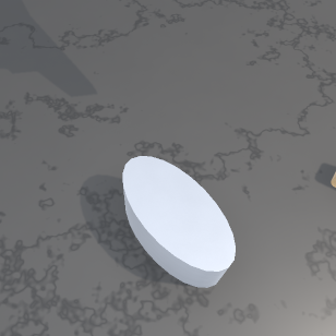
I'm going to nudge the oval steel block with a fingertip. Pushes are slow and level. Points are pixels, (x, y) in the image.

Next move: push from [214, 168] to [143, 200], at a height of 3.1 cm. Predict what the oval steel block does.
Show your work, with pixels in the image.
In the image, it goes mostly left.
The center of mass is at [173, 221]. Projected to the push's height, it's at [175, 214].
The push's line passes above the center of mass.
Pushing left, above the center of mass, turns it counterclockwise.
Answer: It slides, and turns counterclockwise by about 40° (seen from above).
